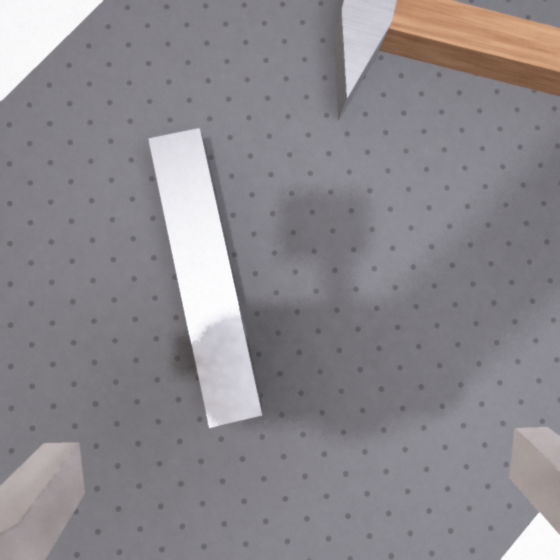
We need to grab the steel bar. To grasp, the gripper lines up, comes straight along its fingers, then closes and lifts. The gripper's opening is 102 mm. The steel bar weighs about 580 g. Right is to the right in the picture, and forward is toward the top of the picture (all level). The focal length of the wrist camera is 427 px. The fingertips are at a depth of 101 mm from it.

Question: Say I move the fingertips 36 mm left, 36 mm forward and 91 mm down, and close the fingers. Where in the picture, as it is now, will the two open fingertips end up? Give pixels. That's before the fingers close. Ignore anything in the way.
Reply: (90, 310) and (316, 305)

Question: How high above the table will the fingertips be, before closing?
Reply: 29 mm

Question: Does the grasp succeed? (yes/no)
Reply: no
